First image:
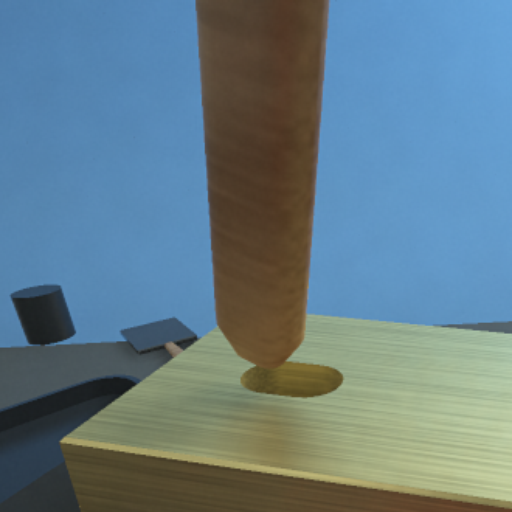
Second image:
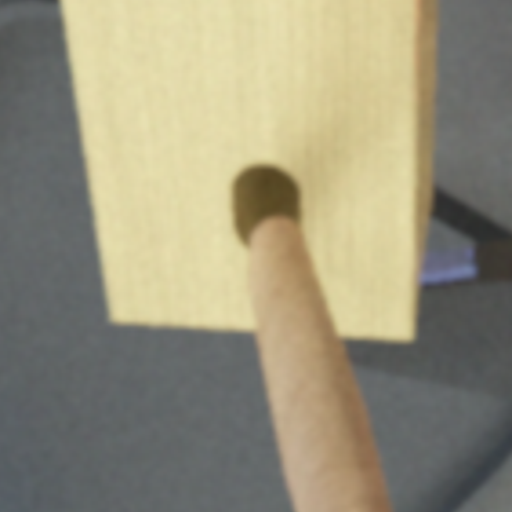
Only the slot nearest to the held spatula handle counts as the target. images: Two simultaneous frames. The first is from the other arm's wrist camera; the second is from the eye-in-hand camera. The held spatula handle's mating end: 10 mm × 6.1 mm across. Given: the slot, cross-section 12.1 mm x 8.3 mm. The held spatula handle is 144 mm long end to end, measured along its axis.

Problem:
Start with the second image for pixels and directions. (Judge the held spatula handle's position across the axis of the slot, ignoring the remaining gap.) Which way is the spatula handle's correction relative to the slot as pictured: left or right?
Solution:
Left
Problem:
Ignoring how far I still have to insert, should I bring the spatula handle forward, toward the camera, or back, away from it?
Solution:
I should bring it forward.
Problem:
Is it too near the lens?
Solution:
No
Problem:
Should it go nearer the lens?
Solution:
Yes
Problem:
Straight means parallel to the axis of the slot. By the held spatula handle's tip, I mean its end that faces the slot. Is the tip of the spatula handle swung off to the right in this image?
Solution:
No.
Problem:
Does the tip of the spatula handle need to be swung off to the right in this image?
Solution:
Yes.
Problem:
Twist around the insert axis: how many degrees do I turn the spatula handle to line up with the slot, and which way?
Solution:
11°, counterclockwise
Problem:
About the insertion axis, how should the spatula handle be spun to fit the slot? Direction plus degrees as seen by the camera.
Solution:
CCW 11°
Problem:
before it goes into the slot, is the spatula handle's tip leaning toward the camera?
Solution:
no
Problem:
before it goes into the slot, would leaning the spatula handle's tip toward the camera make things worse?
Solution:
no
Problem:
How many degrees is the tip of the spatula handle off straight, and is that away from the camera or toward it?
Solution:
17°, away from the camera
